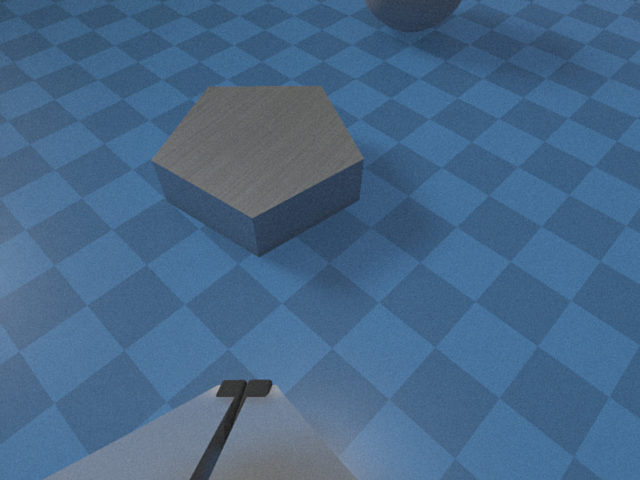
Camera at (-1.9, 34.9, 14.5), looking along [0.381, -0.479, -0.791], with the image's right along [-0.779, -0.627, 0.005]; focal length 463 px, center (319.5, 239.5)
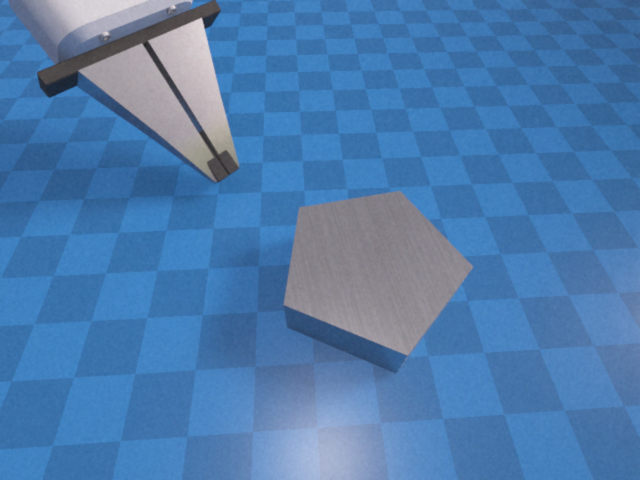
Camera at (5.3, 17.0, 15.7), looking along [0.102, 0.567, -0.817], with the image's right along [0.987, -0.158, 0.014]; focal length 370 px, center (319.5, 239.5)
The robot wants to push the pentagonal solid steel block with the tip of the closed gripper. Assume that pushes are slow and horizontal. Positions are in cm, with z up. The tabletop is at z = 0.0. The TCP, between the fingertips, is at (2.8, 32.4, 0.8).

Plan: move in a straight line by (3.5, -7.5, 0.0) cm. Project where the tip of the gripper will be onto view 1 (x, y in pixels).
(315, 194)

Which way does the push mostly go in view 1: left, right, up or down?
up

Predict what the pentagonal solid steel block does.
It slides, and turns counterclockwise by about 15° (seen from above).
